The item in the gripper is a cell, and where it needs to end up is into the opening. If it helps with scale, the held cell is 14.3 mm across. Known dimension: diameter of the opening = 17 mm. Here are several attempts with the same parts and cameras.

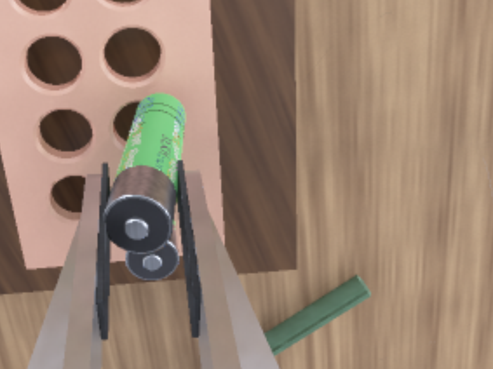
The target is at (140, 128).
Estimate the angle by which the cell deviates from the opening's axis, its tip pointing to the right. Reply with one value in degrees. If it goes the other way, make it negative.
9
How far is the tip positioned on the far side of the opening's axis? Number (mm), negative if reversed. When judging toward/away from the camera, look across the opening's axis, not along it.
-5.9
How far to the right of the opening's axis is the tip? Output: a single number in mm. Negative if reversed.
6.3
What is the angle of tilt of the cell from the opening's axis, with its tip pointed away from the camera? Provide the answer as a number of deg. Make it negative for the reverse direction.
1

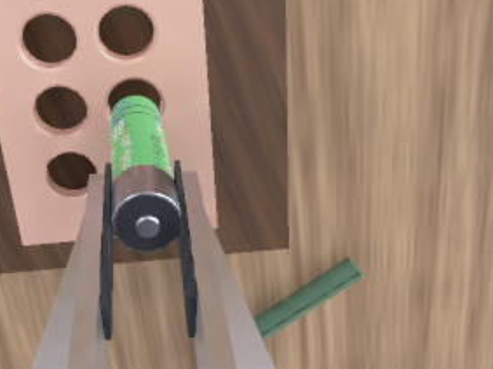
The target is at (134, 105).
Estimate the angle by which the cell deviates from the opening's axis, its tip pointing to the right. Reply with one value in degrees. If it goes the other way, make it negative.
-2
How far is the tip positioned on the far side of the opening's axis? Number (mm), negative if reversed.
-0.3
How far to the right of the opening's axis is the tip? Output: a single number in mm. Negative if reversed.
0.2
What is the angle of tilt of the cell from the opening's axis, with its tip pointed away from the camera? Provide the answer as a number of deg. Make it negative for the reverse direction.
2

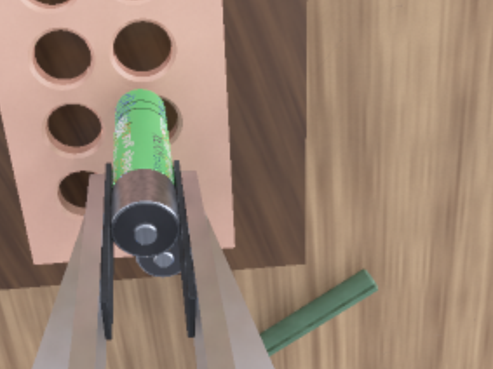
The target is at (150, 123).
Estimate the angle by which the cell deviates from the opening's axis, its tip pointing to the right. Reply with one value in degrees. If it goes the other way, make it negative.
0
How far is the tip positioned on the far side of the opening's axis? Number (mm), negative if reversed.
-5.5
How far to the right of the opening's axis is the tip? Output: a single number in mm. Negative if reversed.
-2.8
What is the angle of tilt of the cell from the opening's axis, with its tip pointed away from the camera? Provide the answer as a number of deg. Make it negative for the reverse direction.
-2

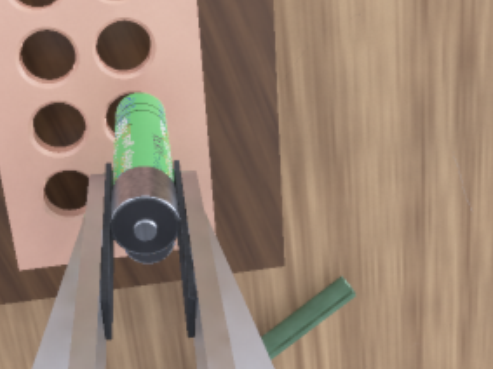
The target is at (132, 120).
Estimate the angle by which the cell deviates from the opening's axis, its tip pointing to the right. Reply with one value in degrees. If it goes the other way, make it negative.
4
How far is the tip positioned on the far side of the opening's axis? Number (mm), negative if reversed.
-5.3
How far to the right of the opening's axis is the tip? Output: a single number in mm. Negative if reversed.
2.6
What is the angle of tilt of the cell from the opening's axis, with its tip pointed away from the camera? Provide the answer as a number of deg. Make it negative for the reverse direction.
-4

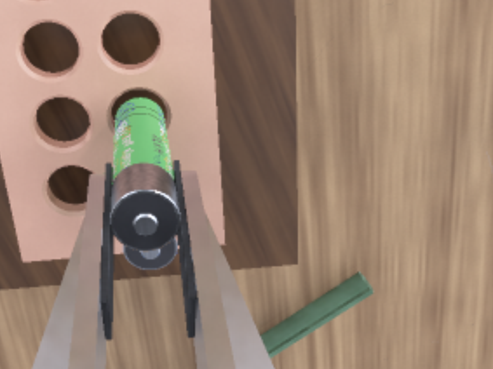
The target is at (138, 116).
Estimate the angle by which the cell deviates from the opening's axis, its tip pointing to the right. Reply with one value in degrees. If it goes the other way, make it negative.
0
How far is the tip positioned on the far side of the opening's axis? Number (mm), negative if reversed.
0.0
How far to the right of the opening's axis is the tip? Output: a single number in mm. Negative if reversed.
0.2
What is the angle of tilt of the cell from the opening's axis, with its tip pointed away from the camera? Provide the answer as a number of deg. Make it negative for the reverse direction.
3

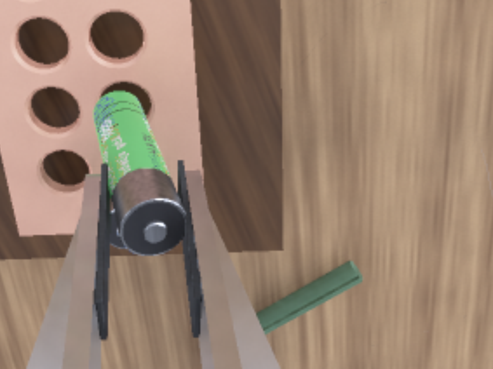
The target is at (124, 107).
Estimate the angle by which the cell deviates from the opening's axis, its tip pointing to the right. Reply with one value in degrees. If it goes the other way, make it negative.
-14
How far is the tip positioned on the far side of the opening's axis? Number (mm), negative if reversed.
-4.9
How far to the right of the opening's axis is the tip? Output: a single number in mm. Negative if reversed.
-1.9

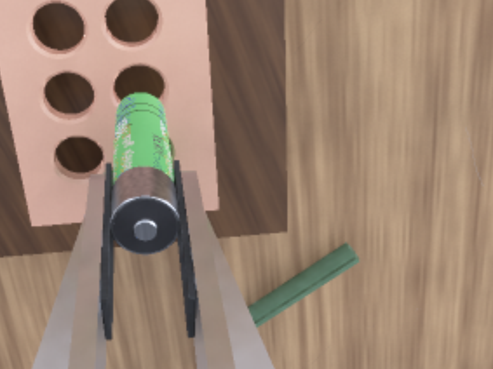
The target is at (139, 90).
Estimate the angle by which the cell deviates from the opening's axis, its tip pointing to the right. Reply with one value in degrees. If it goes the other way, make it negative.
0
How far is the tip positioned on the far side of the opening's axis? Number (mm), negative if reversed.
0.0
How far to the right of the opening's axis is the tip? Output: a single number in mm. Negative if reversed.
0.0
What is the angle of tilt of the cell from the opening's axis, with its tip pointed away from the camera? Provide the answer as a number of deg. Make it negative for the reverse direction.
0

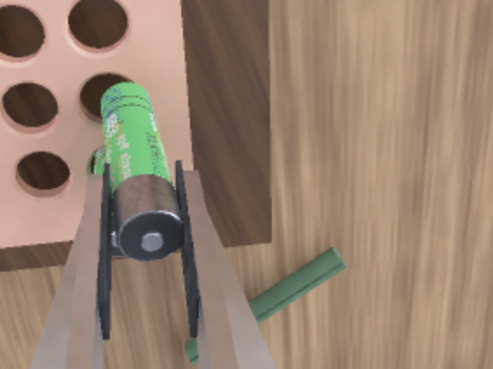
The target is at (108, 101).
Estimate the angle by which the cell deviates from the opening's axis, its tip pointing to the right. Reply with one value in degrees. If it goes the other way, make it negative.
-5
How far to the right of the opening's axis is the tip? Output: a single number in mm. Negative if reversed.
4.9
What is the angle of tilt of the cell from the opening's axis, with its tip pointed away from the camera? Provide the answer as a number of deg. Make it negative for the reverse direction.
-6
